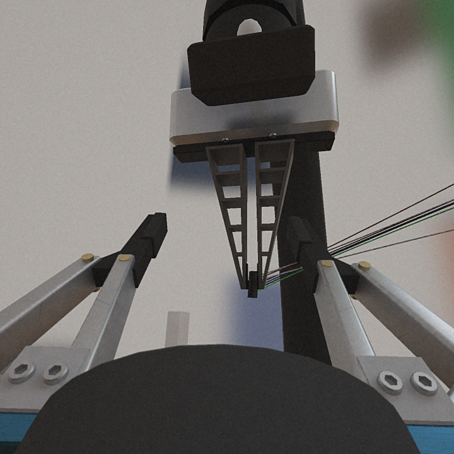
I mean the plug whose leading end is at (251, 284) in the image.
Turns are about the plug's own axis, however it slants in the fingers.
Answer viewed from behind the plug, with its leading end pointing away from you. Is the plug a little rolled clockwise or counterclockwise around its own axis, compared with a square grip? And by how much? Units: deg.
4° counterclockwise

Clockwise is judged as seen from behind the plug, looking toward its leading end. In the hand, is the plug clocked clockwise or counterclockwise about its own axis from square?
counterclockwise

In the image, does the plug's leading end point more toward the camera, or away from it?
toward

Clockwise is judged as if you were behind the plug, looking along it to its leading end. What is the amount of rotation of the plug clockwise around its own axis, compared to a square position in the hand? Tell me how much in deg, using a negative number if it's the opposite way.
-4
